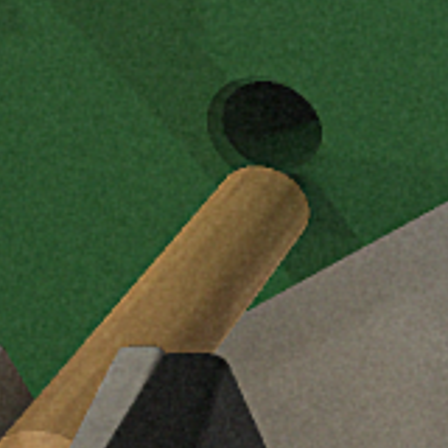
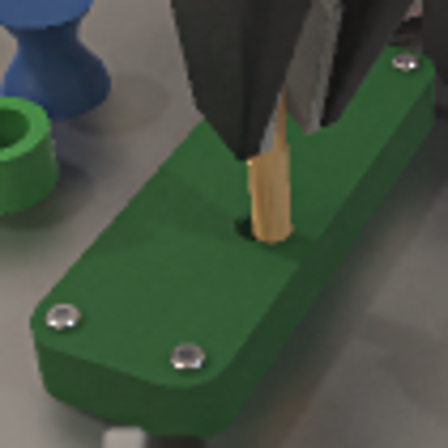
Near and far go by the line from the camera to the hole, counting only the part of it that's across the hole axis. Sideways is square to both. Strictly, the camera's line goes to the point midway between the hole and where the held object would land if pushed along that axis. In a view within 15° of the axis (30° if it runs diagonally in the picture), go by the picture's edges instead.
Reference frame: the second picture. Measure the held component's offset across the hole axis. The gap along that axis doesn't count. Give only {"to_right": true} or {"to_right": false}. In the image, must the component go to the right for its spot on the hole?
{"to_right": false}

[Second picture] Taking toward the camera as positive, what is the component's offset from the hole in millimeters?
3.9 mm
